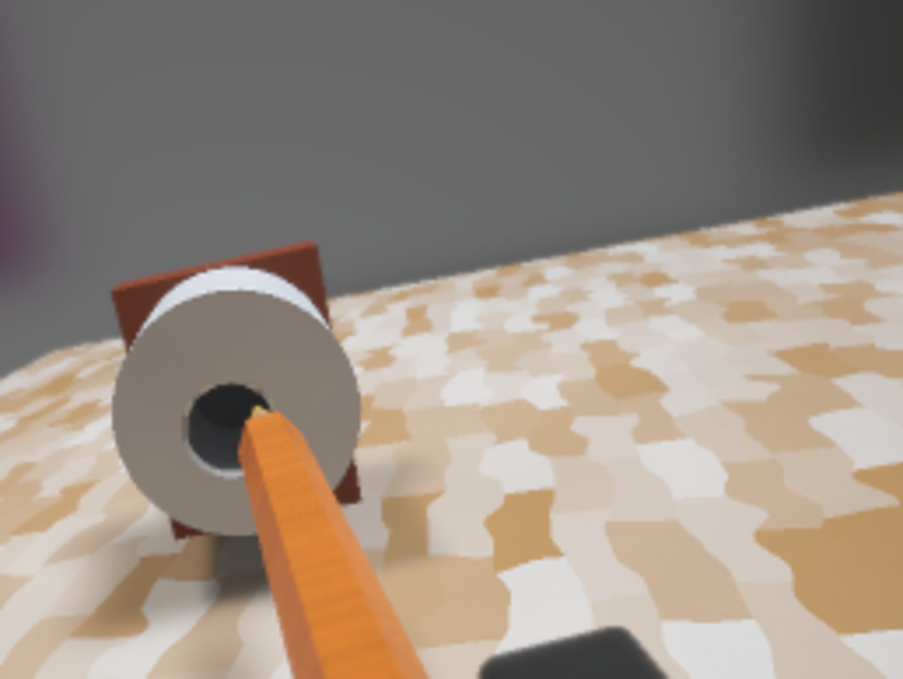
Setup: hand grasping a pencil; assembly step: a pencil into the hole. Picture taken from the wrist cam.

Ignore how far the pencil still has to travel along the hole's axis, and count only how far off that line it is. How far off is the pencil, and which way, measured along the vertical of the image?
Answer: 4.5 mm toward the top

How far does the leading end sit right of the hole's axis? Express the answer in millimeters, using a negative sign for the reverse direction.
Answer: +4.8

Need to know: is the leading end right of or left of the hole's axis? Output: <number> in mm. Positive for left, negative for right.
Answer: -4.8

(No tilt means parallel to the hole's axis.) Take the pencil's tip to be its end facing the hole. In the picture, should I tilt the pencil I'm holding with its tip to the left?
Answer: No

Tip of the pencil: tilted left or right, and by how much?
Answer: Left by 3°

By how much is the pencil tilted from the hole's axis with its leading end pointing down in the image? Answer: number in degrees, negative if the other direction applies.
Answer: +1

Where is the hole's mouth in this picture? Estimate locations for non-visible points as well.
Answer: (231, 429)

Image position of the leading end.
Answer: (257, 409)

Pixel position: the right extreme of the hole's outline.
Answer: (275, 429)

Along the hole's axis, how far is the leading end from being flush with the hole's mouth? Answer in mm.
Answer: Can't tell exactly when looking along the axis: about 0 to 7 mm. A look from the side would settle it.

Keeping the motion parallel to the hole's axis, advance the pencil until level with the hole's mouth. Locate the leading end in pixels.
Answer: (256, 405)

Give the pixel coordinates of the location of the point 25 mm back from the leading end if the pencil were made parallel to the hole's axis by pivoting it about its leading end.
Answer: (261, 445)
